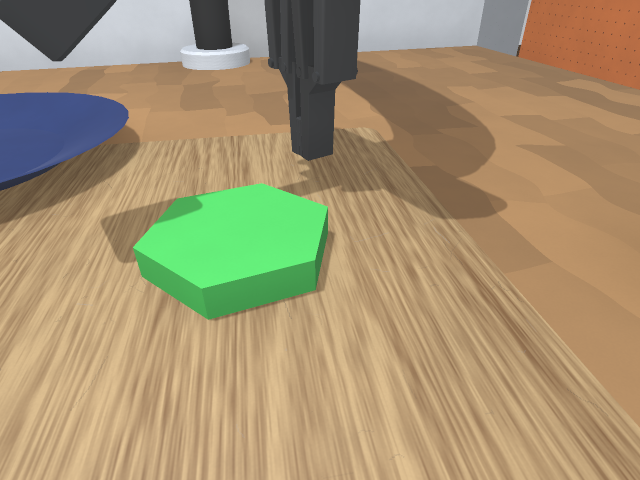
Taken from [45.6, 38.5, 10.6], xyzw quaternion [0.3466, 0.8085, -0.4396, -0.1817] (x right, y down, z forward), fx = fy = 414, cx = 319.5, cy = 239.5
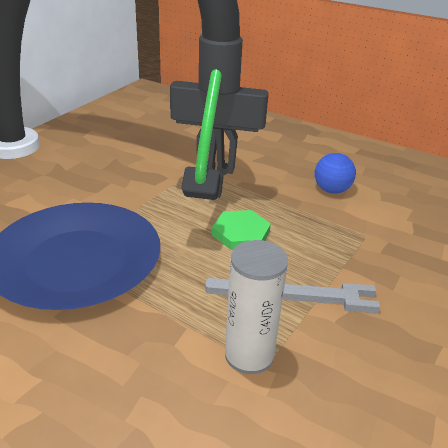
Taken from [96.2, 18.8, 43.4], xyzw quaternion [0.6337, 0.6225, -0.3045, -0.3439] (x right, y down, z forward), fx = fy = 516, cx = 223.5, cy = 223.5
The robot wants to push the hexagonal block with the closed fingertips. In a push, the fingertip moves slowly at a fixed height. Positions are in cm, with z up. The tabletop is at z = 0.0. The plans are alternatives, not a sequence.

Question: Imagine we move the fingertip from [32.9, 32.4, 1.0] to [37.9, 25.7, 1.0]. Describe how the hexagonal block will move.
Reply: It slides, and turns clockwise by about 15° (seen from above).

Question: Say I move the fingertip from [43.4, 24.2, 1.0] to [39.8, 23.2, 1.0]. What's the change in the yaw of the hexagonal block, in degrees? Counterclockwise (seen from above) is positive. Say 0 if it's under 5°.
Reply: -18

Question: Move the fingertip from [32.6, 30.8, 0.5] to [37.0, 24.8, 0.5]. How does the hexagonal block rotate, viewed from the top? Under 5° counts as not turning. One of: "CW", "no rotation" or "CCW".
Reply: CCW

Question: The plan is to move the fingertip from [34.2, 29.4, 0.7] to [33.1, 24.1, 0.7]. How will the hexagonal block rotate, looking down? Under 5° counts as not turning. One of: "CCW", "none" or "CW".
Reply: CCW

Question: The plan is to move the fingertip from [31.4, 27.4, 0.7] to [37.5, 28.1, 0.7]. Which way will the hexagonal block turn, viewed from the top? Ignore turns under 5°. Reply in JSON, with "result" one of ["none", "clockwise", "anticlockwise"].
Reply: {"result": "clockwise"}

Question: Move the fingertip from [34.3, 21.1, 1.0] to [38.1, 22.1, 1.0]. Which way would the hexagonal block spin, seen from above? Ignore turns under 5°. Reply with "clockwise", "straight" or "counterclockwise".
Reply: counterclockwise
